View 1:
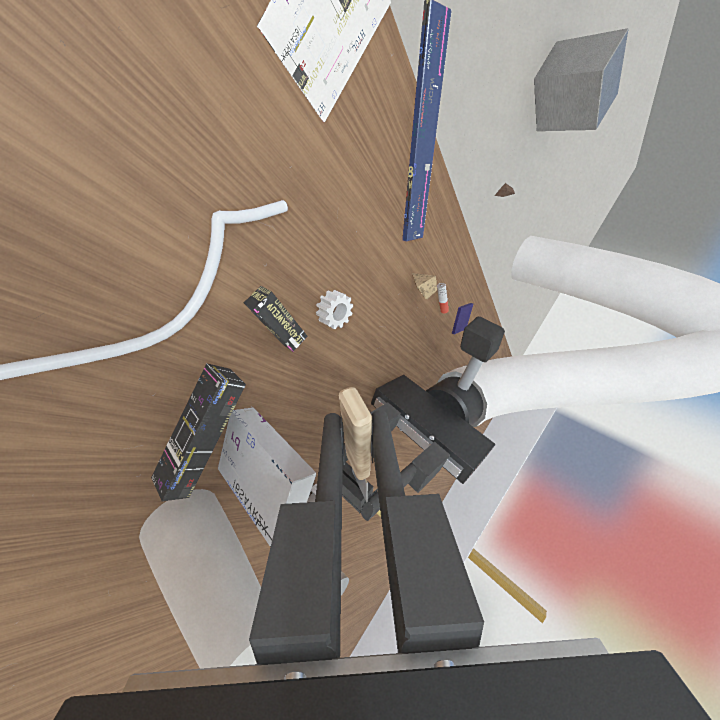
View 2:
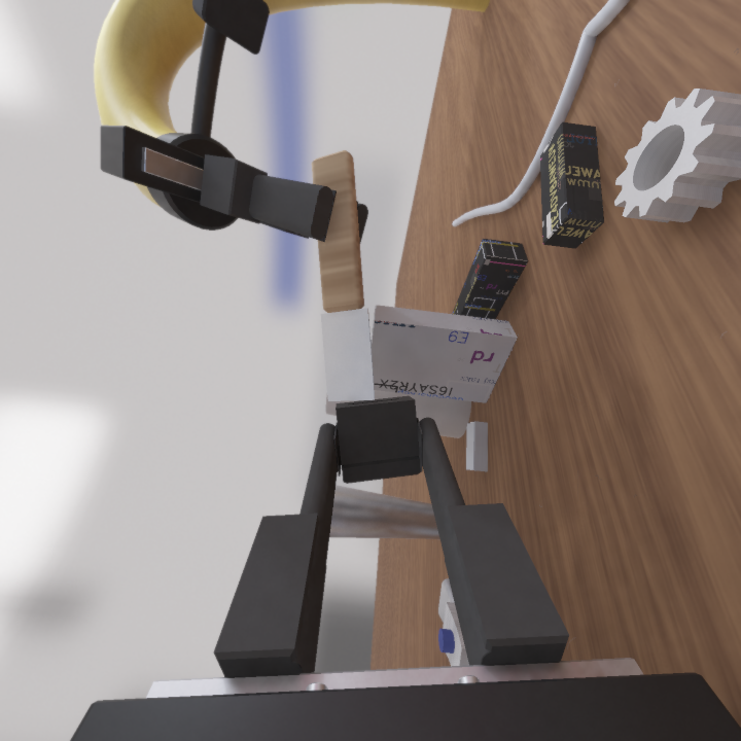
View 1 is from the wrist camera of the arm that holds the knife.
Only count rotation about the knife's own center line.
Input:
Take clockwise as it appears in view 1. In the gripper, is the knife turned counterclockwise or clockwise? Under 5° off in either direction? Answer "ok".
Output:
counterclockwise
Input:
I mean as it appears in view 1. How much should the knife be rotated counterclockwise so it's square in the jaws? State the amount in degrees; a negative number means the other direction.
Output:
-22
